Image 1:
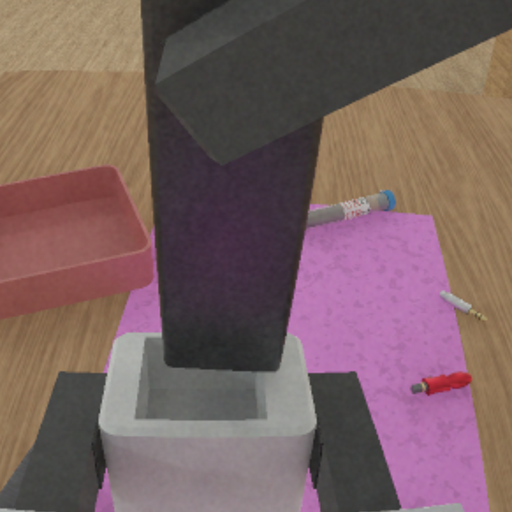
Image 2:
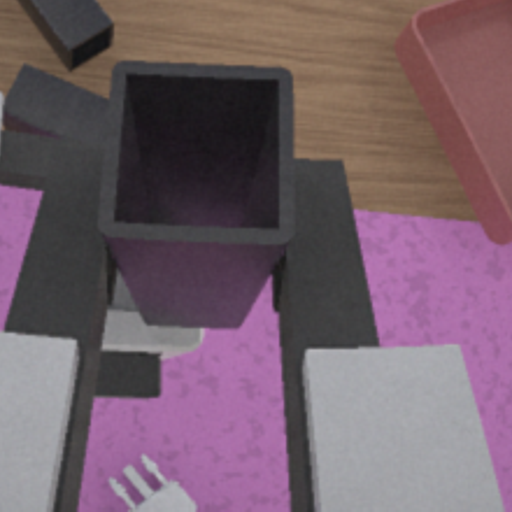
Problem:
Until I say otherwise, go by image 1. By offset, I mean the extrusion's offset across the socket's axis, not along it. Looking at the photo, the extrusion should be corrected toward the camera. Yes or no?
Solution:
Yes

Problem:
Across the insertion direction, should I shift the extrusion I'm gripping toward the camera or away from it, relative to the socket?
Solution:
I should shift it toward the camera.

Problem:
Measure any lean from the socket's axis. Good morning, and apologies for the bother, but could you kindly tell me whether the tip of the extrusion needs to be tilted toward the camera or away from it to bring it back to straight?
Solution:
Toward

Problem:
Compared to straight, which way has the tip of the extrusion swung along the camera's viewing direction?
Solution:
Away from the camera

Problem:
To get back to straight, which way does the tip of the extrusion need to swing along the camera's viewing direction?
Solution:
Toward the camera

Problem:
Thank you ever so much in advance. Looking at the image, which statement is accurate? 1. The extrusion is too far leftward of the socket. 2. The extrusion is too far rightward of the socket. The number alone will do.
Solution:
2

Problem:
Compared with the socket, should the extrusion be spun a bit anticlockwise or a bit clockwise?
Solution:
anticlockwise

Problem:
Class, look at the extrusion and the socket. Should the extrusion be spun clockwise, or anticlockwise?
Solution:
anticlockwise

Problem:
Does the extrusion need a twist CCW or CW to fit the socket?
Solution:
It needs a 3° twist CCW.
